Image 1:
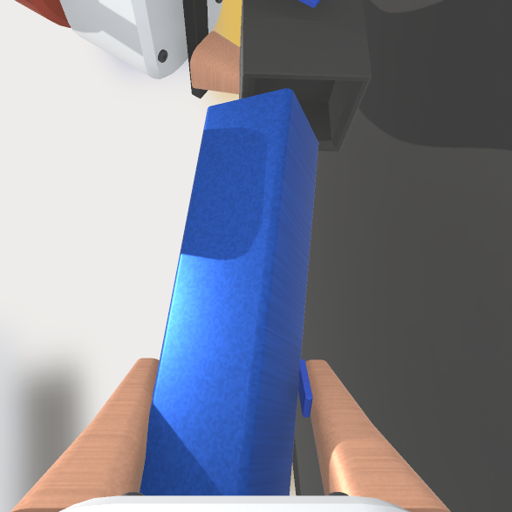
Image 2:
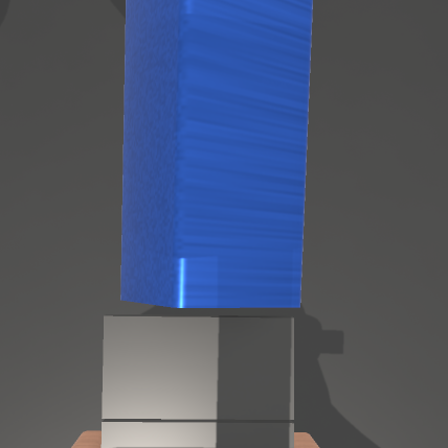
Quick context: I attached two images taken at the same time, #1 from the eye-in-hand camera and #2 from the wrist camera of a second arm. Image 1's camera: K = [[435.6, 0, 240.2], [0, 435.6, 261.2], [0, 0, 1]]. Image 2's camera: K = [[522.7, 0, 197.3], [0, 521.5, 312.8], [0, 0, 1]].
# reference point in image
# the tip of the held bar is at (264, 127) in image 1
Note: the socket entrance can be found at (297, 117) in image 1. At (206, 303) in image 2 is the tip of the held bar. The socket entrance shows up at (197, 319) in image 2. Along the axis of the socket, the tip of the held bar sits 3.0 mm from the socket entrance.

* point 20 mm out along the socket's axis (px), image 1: (300, 168)
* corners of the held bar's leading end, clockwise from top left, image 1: (204, 107), (291, 87), (320, 145), (244, 158)
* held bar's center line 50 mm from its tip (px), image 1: (246, 264)
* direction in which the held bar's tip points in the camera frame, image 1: [0.13, -0.93, 0.34]
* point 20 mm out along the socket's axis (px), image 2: (198, 237)
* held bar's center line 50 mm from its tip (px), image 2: (213, 69)
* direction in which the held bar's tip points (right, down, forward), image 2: [-0.03, 1.00, 0.07]
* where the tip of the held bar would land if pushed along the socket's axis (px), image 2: (206, 317)
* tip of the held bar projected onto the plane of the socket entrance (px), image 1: (264, 119)

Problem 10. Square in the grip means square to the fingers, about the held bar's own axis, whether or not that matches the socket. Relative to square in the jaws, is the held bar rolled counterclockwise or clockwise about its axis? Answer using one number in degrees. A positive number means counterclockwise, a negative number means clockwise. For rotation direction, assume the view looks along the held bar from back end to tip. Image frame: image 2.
28

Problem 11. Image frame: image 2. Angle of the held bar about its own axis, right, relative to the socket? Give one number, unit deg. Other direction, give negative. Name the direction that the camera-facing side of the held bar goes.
28

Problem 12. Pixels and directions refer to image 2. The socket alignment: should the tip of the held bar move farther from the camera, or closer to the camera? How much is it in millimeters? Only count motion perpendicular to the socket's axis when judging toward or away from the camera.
farther, 11 mm

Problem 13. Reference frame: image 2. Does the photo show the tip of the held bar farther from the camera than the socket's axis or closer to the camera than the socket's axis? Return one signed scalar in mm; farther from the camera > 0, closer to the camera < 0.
-11

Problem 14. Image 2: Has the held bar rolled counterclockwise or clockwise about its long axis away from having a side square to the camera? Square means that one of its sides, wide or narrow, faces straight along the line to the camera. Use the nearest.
counterclockwise

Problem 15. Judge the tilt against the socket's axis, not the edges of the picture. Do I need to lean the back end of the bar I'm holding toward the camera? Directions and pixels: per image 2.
No.

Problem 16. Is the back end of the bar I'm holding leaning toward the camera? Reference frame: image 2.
Yes.
